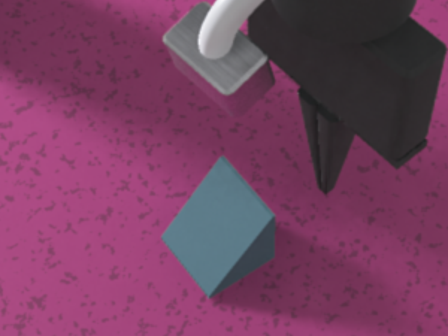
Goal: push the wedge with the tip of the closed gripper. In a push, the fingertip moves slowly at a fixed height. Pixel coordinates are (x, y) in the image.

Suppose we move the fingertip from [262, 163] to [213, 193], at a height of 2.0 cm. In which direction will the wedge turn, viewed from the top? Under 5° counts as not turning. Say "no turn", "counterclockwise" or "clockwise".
counterclockwise
